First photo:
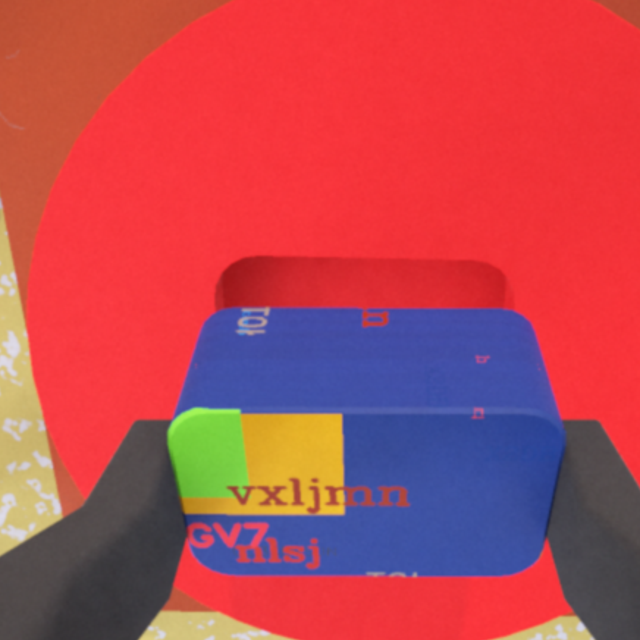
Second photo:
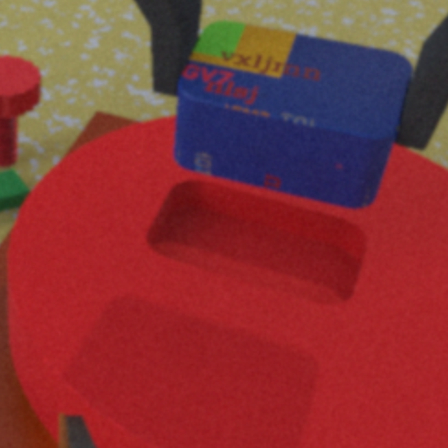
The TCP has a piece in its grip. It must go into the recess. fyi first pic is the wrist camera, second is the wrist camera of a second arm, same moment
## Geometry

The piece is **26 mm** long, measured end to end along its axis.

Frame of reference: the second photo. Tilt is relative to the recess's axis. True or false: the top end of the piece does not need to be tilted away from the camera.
False
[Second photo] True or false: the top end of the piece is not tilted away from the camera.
True
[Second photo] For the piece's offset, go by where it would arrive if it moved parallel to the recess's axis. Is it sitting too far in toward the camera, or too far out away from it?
Too far out away from it
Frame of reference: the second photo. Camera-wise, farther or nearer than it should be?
Farther
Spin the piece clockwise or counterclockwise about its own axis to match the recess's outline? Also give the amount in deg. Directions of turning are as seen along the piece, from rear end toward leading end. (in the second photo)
1° clockwise
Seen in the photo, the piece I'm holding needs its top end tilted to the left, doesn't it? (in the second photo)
No
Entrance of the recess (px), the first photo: (363,351)
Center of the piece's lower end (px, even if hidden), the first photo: (367,392)
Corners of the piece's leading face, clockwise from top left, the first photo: (199,308), (536,309), (512,464), (222,462)
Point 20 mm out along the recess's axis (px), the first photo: (364,395)
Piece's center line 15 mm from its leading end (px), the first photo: (367,450)
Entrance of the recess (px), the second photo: (256,237)
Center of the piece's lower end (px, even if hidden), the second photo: (280,147)
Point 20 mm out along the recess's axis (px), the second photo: (269,183)
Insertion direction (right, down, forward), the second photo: [-0.01, 0.75, 0.66]
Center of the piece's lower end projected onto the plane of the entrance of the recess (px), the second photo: (262,227)
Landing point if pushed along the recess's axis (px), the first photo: (365,327)
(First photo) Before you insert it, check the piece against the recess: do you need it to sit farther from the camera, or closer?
Farther
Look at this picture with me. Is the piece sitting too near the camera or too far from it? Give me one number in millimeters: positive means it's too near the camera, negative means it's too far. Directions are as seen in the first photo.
+5.1 mm
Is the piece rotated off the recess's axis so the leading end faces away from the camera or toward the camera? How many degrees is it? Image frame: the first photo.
10° toward
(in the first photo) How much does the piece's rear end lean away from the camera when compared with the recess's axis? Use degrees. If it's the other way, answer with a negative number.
10
